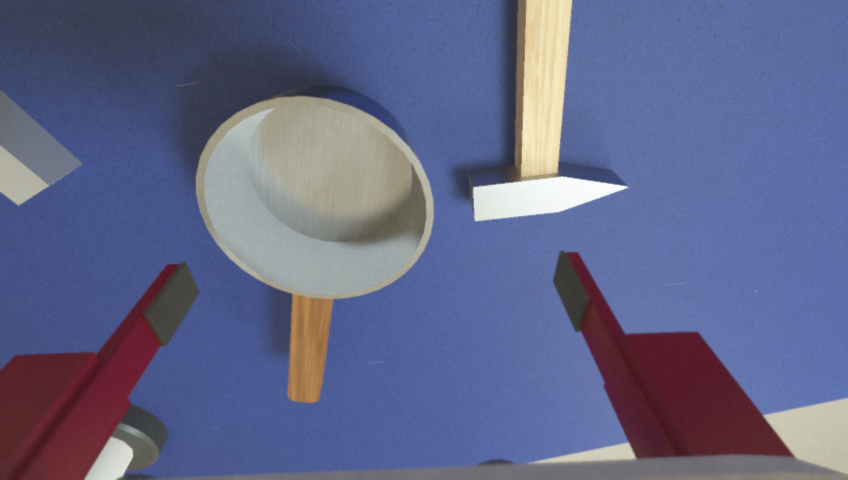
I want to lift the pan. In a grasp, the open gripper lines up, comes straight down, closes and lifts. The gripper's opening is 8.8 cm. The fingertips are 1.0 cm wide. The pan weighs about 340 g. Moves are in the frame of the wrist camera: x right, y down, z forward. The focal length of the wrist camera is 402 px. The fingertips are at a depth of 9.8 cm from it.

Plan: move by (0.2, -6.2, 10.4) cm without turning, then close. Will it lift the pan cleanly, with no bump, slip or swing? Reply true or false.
false

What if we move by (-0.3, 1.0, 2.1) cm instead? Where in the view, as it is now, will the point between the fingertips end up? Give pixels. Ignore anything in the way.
(373, 301)

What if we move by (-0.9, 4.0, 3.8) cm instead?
(362, 382)

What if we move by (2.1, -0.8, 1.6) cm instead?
(455, 240)

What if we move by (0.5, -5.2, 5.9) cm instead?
(406, 126)

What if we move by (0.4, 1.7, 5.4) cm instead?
(402, 305)

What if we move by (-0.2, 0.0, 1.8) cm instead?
(376, 266)

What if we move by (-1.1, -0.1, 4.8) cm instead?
(361, 258)

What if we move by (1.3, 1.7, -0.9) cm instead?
(428, 352)
